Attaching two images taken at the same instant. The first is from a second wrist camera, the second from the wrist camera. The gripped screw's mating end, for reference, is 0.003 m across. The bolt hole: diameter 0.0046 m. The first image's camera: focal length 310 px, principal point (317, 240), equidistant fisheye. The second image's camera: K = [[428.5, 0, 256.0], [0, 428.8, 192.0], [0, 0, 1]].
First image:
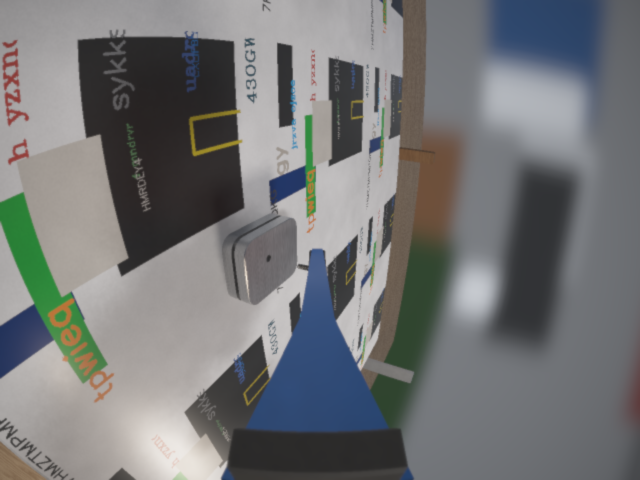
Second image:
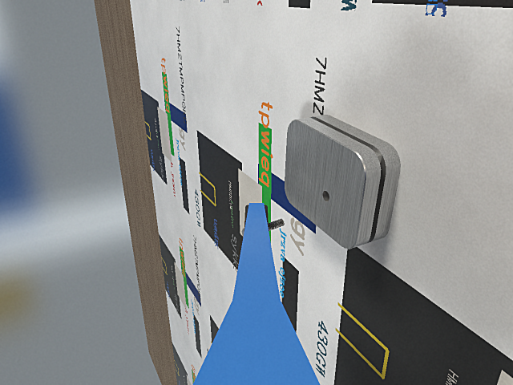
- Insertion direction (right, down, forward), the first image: [-0.88, -0.21, 0.42]
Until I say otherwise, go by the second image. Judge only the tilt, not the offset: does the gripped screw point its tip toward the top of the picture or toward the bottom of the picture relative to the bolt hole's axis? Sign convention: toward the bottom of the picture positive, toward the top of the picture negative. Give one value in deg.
-4
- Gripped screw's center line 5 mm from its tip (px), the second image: (271, 226)
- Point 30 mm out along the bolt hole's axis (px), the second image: (261, 212)
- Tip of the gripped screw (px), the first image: (298, 266)
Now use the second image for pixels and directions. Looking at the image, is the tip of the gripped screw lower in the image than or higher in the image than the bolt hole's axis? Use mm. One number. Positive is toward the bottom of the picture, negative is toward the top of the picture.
5.4
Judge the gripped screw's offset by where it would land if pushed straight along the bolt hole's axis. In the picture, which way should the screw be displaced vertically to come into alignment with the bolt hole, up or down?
Up
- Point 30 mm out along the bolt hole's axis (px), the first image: (313, 271)
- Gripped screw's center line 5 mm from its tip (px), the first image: (306, 267)
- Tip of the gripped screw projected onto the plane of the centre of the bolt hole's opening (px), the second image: (331, 208)
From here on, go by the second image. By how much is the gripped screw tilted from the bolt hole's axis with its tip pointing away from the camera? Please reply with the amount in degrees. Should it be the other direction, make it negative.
-3
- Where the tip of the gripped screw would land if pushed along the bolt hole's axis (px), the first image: (263, 256)
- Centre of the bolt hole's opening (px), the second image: (326, 196)
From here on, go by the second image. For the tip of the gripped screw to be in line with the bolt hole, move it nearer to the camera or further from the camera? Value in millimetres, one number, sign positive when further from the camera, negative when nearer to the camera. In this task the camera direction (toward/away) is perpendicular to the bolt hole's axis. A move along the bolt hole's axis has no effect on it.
1.6
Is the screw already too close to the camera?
Yes
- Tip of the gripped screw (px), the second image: (282, 222)
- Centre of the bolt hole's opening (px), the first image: (268, 258)
